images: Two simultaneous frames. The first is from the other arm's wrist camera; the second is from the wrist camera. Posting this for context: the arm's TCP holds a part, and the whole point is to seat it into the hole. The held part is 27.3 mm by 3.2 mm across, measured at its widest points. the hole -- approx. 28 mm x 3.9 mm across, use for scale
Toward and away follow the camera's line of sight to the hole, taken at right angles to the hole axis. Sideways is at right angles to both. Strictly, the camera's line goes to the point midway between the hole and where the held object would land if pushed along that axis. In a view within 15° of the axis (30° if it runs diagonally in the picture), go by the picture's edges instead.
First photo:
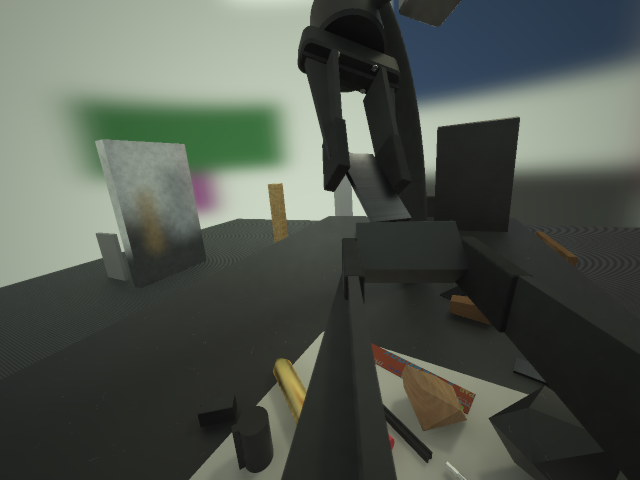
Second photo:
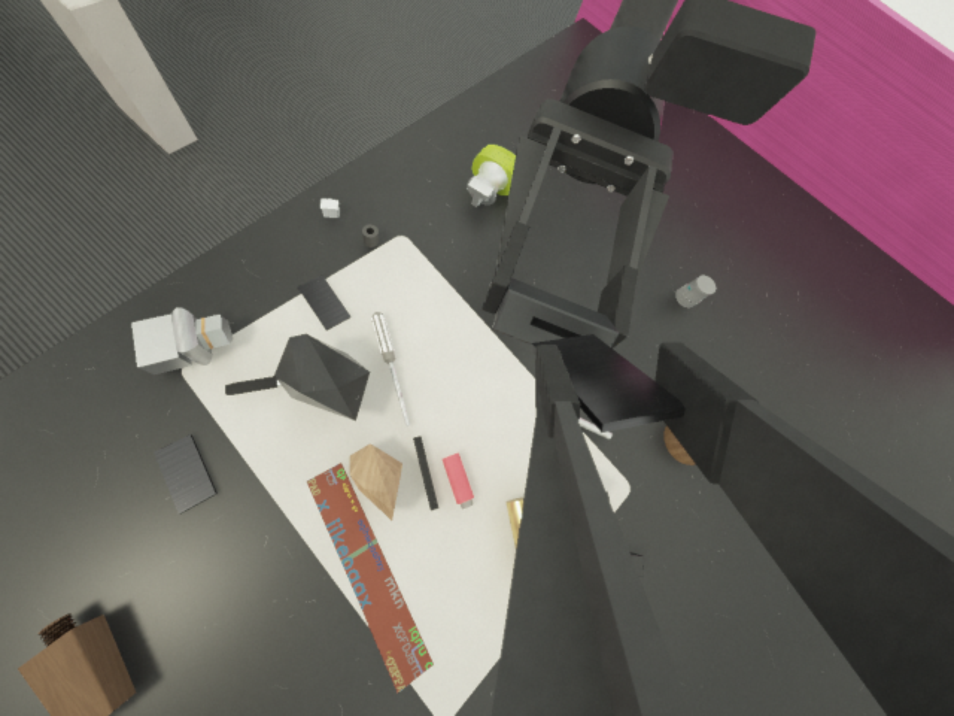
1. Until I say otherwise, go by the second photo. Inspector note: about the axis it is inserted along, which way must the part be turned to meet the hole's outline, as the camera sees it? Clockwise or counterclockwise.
clockwise
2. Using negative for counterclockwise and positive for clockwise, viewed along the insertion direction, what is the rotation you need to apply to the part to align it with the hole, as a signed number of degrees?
+23°
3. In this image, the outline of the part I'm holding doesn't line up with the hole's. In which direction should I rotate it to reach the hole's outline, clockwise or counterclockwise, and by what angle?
Clockwise, 23°.
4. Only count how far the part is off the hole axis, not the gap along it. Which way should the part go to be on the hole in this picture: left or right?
right
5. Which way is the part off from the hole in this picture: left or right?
left
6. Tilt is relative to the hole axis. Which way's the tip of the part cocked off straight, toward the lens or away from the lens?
Toward
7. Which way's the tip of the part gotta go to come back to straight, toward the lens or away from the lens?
Away
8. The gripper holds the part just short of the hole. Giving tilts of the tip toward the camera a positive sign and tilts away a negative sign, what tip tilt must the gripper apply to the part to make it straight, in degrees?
-11°
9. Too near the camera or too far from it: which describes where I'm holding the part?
Too far from it.
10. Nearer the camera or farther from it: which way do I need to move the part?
Nearer the camera.
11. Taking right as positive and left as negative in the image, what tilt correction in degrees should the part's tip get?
17°
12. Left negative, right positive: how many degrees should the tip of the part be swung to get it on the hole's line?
17°
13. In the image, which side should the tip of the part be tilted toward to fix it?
Right
